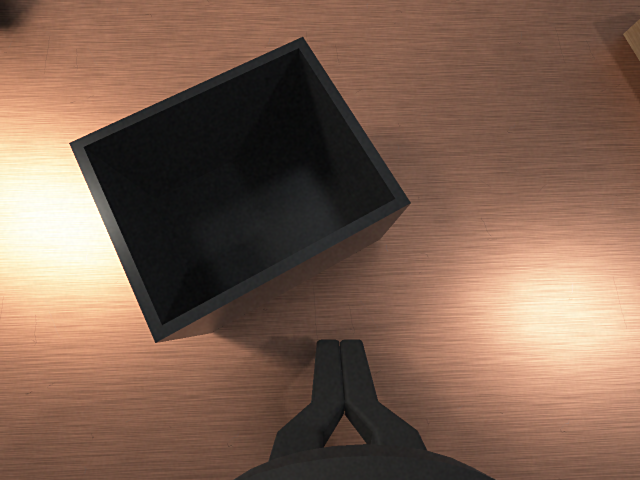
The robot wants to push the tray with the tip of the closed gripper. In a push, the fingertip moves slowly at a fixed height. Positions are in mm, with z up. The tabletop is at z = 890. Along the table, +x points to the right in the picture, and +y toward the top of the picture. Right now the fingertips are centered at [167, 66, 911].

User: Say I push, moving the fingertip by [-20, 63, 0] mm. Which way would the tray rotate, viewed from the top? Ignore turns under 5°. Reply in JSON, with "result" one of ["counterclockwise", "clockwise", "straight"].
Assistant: {"result": "counterclockwise"}

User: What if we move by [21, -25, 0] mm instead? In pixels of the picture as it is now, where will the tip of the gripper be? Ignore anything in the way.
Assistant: [392, 411]

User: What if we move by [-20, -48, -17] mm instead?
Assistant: [292, 458]

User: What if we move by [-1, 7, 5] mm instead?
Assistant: [337, 332]

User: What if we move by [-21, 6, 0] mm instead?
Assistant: [290, 332]
